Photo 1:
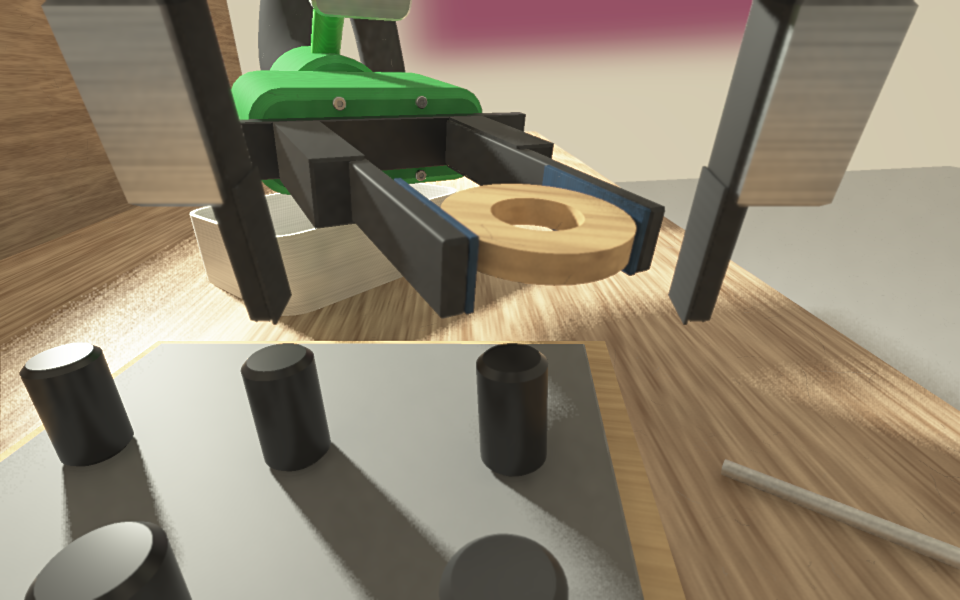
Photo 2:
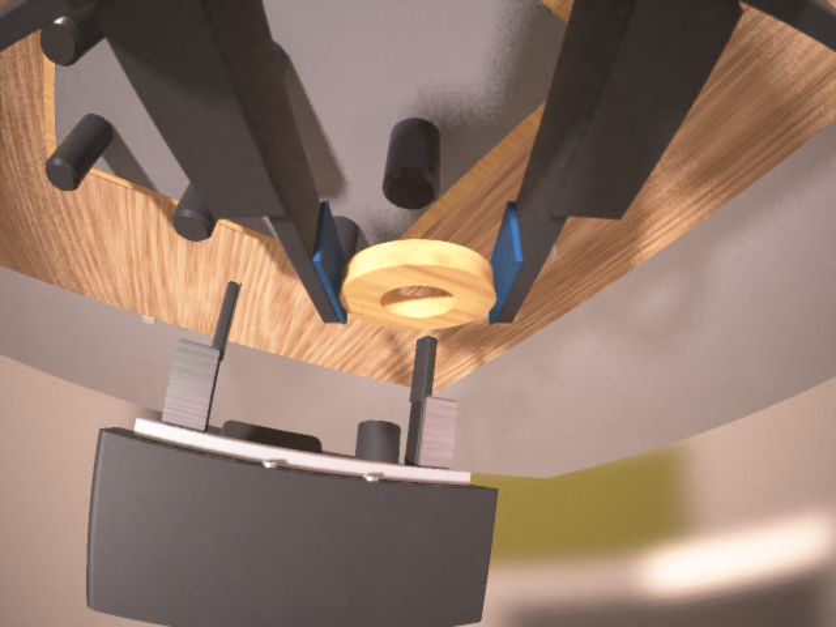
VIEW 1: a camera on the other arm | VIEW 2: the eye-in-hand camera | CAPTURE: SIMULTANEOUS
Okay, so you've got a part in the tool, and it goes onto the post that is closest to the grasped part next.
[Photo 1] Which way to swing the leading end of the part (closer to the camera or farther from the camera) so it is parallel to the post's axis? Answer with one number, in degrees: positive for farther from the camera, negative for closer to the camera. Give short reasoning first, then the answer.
If it were straight, the part would be seen about 73° from end-on
It's seen about 68° from end-on
Its back end leans 73 - 68 = 5° closer to the camera, so its leading end points farther from the camera
Final answer: -5
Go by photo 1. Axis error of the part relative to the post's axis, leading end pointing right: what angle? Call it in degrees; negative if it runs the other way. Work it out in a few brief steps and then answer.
Leading end at [533, 241]
10 mm back along its center line: [538, 204]
If it were straight, that would be at [533, 202]
The difference has a component of 4.8 px right
At about 4.11 px/mm, that's 4.8 / 4.11 = 1.2 mm
Its back end leans asin(1.2 / 10) = 7° that way, so its leading end points left
Final answer: -7
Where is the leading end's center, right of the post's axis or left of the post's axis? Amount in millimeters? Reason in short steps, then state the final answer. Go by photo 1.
Leading end at [533, 241], post at [511, 357]
Gap along the axis ≈ 34.6 mm
Pushed straight on, it lands at [533, 360]
Its miss has a component of 21.6 px right
Scale that way ≈ 3.54 px/mm
Offset = 21.6 / 3.54 = 6.1 mm
Final answer: right, 6.1 mm
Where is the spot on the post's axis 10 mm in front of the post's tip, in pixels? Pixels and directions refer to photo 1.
[511, 325]
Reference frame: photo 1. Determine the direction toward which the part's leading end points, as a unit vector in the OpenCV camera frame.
[-0.07, 0.87, 0.49]
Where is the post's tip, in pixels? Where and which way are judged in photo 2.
[410, 193]
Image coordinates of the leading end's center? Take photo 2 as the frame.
[417, 280]
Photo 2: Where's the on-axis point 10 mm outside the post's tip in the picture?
[409, 212]
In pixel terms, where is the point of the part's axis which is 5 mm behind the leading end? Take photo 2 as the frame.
[417, 294]
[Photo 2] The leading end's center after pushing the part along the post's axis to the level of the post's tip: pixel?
[421, 203]
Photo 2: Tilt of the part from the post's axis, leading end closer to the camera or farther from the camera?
closer
